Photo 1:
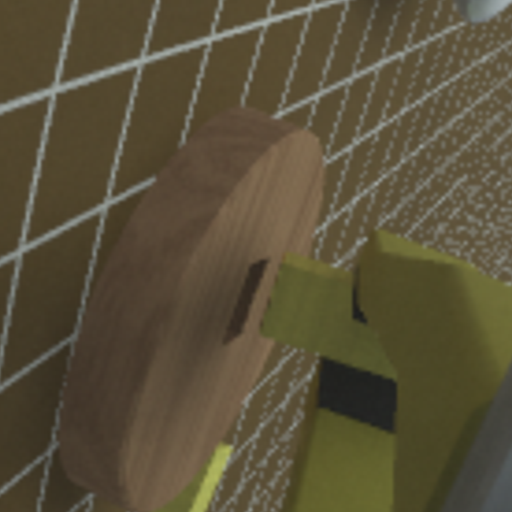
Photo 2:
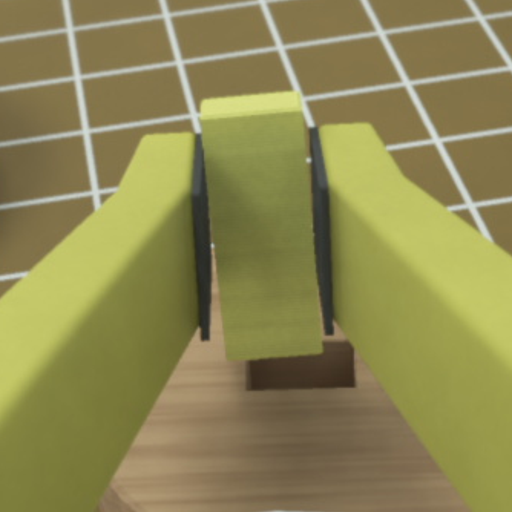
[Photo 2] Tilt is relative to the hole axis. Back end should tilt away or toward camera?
toward
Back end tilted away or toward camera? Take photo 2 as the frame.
away
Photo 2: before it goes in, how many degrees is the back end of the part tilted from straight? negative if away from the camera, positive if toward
-15°
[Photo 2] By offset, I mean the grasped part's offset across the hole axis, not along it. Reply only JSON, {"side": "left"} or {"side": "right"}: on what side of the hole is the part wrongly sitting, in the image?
{"side": "left"}
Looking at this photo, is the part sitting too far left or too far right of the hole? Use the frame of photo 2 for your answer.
It's sitting too far left.
